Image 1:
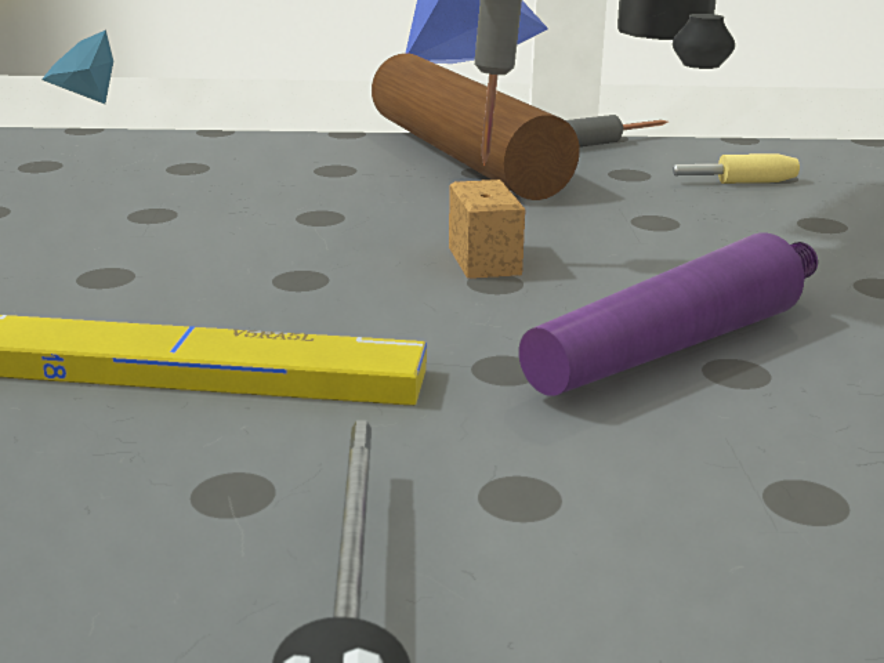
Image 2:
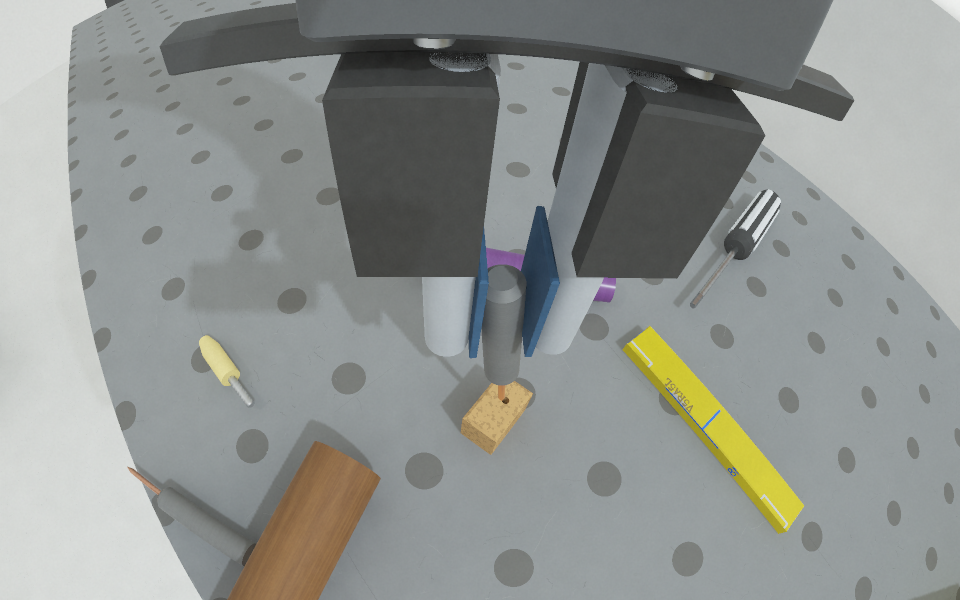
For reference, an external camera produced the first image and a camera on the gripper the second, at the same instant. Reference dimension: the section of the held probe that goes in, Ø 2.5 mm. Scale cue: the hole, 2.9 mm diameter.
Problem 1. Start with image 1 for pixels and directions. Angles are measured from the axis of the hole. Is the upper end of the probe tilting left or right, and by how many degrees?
Right, 4 degrees
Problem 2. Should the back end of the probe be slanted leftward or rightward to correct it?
It should be slanted leftward.
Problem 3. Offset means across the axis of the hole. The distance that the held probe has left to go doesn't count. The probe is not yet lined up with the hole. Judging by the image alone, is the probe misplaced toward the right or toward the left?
Toward the left
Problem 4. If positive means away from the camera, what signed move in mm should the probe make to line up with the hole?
-4 mm
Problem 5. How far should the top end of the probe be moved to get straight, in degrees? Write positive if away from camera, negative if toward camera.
-5°
